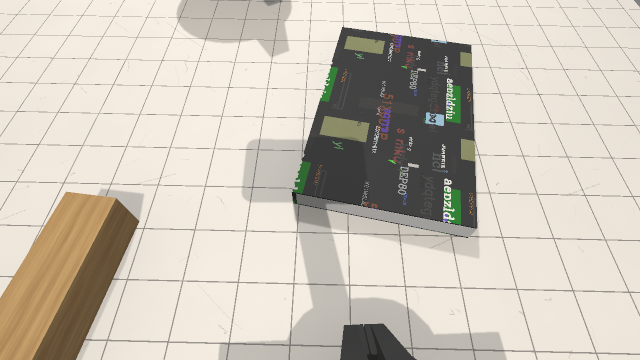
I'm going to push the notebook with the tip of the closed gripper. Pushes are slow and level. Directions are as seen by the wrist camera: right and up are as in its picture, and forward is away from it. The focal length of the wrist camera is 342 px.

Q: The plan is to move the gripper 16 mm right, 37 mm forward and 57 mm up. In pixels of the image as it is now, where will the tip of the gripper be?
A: (386, 182)

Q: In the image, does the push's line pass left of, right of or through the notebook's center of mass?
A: Through it

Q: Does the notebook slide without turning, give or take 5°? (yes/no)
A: yes

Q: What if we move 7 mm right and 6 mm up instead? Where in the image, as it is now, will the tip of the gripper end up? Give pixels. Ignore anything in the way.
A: (382, 319)
